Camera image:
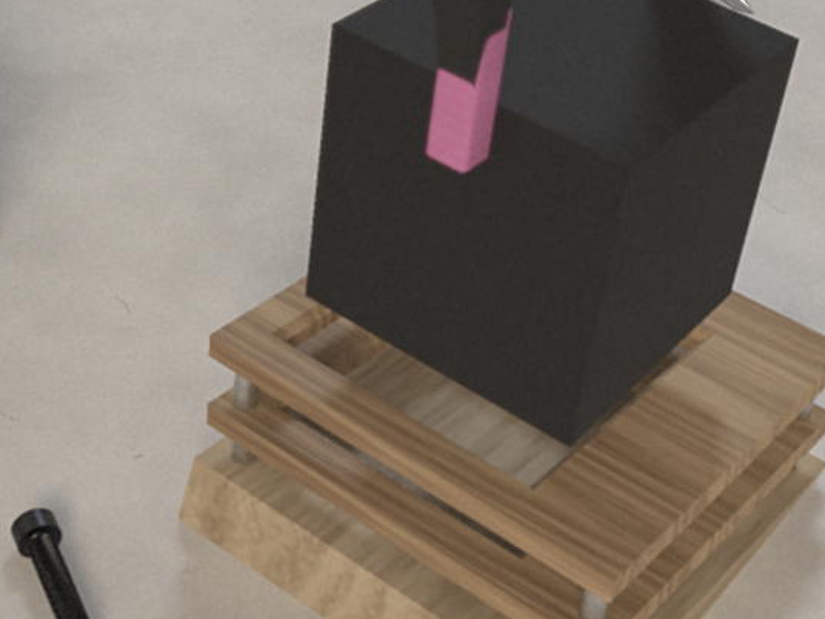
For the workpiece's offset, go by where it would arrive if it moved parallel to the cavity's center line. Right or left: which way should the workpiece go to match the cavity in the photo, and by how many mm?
Left, 4.1 mm
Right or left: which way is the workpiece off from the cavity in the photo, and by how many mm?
Right, 4.1 mm
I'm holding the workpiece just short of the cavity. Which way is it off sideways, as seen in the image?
Right.
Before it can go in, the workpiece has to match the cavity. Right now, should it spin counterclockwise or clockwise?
clockwise
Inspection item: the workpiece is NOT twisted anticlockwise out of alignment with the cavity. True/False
False
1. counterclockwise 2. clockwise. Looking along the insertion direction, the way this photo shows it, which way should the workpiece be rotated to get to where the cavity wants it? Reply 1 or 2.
2
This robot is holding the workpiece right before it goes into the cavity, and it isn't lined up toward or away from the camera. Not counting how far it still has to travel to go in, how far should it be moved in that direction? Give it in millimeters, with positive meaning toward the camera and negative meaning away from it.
-12.1 mm
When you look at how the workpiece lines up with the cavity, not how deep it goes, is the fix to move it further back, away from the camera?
Yes
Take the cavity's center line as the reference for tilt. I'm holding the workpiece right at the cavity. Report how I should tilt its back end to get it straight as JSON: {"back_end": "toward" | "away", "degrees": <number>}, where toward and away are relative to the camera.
{"back_end": "away", "degrees": 2}
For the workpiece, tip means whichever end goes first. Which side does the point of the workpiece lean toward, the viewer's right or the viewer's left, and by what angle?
The viewer's left, 2°
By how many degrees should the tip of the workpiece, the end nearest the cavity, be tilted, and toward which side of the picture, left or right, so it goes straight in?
2° to the right
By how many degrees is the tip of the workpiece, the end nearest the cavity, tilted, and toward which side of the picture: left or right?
2° to the left
